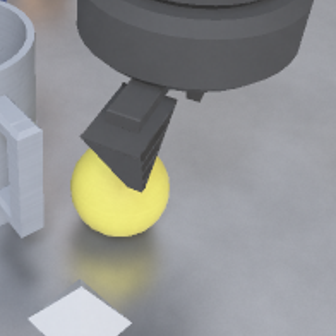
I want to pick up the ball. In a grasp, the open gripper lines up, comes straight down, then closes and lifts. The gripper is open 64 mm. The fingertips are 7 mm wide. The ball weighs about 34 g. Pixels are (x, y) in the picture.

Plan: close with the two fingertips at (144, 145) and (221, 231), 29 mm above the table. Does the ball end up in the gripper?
No.
